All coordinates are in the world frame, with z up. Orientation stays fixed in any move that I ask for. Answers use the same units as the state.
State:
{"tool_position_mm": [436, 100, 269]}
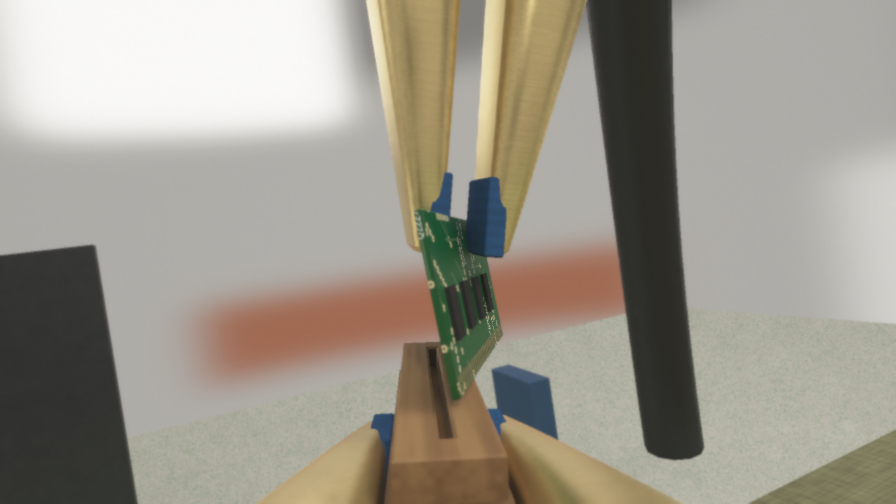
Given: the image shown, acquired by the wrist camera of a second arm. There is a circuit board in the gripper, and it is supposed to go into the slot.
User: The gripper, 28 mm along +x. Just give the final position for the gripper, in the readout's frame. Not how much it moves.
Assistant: [464, 100, 269]
